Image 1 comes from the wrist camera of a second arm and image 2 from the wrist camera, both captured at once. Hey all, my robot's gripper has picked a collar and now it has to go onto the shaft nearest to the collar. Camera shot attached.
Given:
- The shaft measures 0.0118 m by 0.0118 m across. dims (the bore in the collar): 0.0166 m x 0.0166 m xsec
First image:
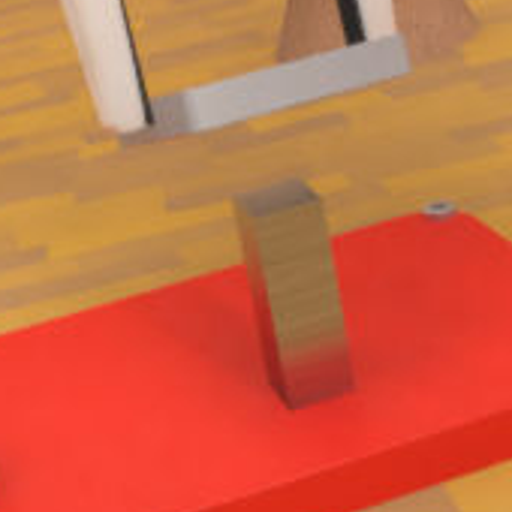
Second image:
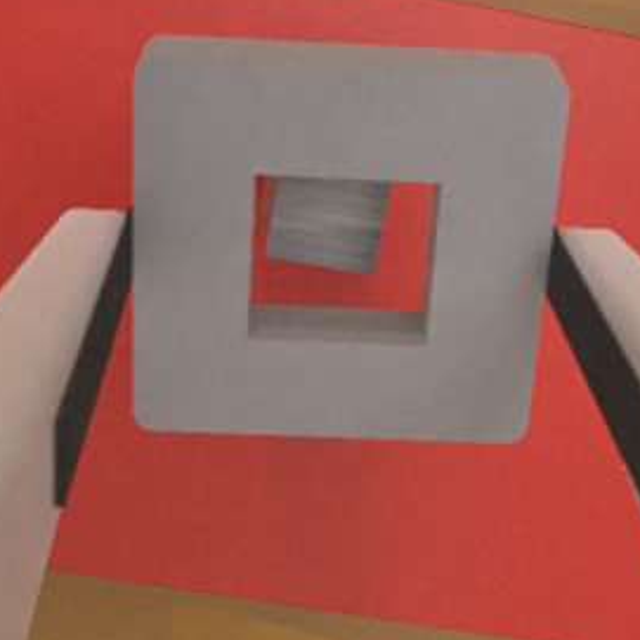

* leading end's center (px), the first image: (260, 112)
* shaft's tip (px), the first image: (276, 197)
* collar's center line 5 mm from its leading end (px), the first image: (252, 82)
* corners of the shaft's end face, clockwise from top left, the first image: (231, 196), (298, 177), (322, 198), (253, 218)
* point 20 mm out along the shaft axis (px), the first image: (254, 80)
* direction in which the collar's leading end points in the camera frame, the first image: [0.26, 0.96, 0.07]
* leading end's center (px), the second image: (341, 230)
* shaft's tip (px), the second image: (330, 211)
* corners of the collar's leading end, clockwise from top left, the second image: (143, 32), (559, 53), (515, 405), (142, 391)
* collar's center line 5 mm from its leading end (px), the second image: (341, 255)
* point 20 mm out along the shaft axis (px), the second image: (344, 245)
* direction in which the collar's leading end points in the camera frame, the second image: [-0.03, -0.37, 0.93]
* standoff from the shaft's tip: 14.8 mm
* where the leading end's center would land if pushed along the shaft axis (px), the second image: (330, 207)
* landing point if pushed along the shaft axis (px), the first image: (277, 198)
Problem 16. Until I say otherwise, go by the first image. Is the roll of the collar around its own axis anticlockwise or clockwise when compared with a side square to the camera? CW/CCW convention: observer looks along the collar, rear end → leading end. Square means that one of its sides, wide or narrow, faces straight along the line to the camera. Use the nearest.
anticlockwise
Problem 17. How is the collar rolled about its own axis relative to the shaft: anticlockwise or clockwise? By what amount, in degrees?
anticlockwise, 9°
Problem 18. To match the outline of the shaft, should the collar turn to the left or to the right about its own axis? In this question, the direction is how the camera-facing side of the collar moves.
left
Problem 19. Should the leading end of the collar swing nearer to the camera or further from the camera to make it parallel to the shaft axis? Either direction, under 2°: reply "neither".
further
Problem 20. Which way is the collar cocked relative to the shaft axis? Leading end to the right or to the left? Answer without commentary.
right
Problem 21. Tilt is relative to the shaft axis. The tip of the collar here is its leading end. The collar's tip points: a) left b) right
b
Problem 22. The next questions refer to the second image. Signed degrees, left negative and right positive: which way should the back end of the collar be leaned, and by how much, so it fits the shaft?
+3°
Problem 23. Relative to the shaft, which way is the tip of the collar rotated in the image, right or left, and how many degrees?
Right, 3 degrees
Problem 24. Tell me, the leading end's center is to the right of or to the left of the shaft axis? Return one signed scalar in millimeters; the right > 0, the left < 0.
+0.1
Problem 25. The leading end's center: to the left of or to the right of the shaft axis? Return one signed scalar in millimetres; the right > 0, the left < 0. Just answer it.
+0.1
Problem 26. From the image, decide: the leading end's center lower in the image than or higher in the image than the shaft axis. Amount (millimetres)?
higher, 0.4 mm
